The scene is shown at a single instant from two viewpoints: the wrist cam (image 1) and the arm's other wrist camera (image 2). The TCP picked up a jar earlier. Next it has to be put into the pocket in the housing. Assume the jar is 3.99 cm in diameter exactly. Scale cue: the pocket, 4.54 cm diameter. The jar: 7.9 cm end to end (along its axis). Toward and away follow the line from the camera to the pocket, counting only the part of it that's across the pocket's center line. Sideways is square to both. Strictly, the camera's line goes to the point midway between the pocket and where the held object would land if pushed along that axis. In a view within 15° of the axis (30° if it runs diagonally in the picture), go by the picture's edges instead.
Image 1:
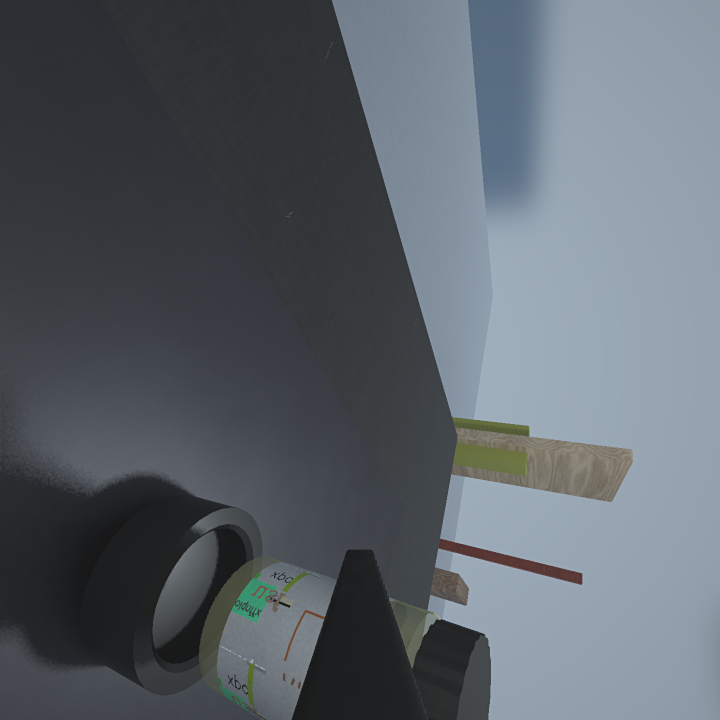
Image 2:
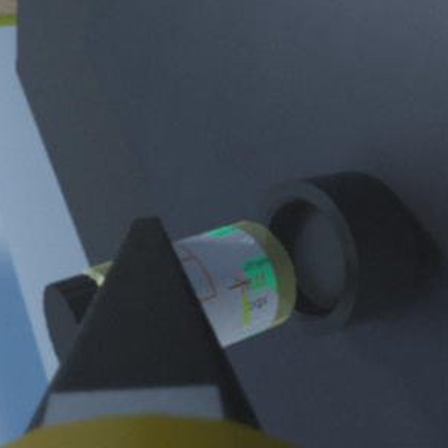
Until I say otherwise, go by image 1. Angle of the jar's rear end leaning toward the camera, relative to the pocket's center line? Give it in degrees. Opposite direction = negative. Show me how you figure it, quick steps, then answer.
If it were straight, the jar would be seen about 58° from end-on
It's seen about 52° from end-on
Its rear end leans 58 - 52 = 6° toward the camera, so its leading end points away from the camera
=> 6

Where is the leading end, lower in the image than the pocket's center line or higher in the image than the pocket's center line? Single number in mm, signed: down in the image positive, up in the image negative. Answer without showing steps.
2.8

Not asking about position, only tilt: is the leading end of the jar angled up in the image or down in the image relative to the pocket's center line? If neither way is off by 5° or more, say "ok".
ok

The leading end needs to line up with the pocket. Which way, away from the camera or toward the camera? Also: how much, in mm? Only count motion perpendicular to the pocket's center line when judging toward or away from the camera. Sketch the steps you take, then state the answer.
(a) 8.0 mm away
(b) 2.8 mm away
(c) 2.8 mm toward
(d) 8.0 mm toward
Image 1: leading end at [244, 617], pocket at [209, 593]
Image 2: leading end at [259, 272], pocket at [297, 259]
Let g be the gap along the axis, d the offset away from image 1's camera, and s the offset downward in image 1
s ≈ 2.8 mm
In image 1 it looks 14.3 mm out along the axis: 0.8 g + 0.6 d - 0.01 s = 14.3
In image 2 it looks 1.6 mm across the axis (down is positive): -0.93 d - 0.37 s = 1.6
Solving: g = 20.0 mm, d = -2.8 mm
=> b
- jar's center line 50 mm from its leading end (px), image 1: [371, 676]
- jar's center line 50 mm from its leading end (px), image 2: [143, 313]
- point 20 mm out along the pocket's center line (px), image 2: [253, 269]
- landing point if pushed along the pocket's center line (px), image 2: [303, 262]
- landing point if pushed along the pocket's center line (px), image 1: [201, 599]

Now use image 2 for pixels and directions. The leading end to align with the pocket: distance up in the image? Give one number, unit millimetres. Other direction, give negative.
1.6

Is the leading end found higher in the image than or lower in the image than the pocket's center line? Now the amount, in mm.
lower, 1.6 mm

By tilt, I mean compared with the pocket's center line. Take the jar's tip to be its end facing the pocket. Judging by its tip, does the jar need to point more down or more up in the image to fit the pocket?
down
